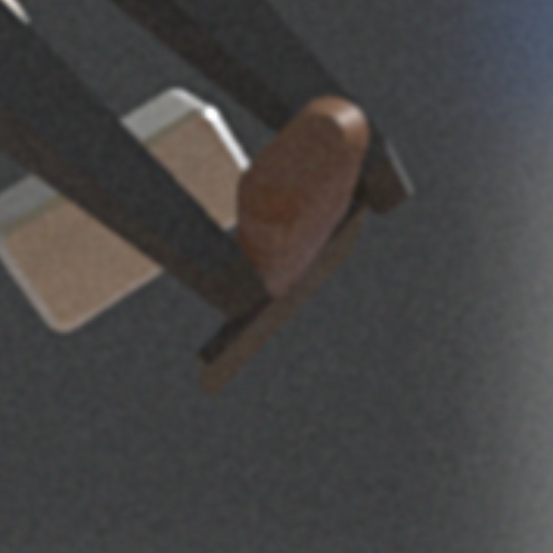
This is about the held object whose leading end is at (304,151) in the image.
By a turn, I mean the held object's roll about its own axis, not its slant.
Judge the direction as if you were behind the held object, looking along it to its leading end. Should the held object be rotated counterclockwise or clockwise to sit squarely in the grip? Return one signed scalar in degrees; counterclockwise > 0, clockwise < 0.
+11
